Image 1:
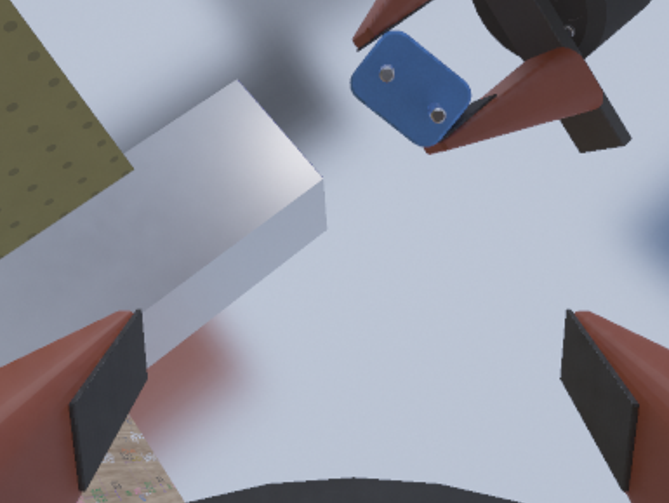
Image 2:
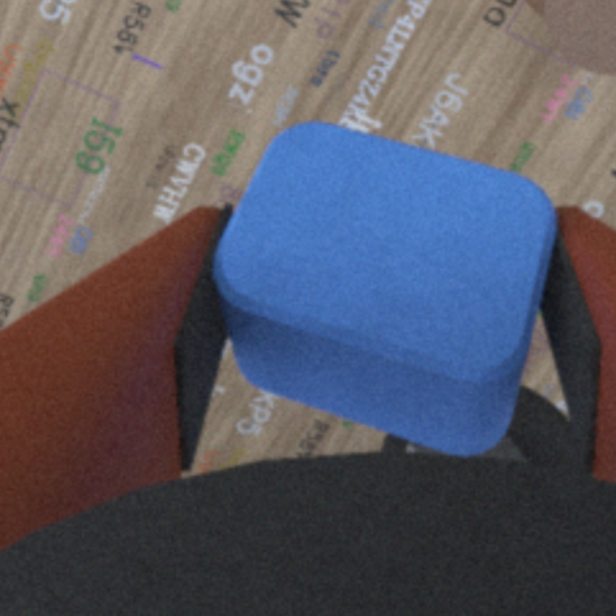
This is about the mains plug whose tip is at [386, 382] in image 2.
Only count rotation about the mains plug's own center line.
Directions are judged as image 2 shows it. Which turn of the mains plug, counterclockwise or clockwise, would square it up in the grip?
counterclockwise
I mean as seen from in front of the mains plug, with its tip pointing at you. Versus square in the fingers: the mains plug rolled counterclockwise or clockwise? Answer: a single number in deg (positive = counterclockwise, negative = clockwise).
17.9
